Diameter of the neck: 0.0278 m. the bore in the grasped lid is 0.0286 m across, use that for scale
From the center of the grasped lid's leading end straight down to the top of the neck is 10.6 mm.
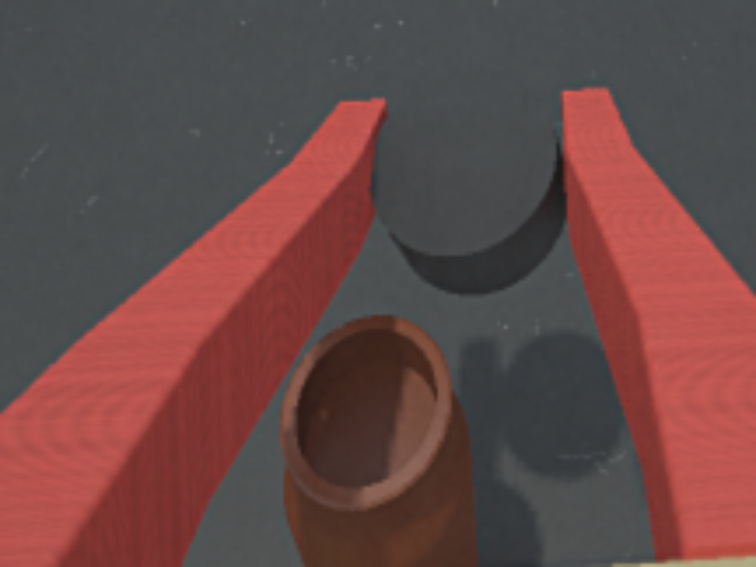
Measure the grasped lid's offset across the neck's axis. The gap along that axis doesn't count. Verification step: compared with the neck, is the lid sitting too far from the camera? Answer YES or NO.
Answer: YES
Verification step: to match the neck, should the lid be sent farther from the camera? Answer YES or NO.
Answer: NO
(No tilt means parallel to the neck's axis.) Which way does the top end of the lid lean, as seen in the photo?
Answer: Left
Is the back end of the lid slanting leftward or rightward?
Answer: It slants leftward.
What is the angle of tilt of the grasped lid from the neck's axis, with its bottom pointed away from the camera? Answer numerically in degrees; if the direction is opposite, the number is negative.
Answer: 5.2
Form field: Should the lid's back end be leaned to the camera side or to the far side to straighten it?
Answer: The back end should be leaned 5.2° to the far side.
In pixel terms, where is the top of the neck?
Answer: [367, 403]
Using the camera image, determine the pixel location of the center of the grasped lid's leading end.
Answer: [482, 198]
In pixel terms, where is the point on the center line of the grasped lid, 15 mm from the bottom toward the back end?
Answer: [465, 161]
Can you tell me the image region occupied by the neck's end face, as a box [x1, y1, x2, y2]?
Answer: [282, 316, 448, 503]
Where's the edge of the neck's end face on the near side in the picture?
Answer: [370, 501]
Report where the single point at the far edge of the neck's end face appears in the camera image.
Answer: [363, 318]
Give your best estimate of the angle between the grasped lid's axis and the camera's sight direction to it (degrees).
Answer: 26.6 degrees
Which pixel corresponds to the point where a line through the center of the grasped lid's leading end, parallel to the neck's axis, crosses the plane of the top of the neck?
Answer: [482, 230]
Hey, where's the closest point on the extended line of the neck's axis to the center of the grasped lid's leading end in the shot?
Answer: [361, 373]
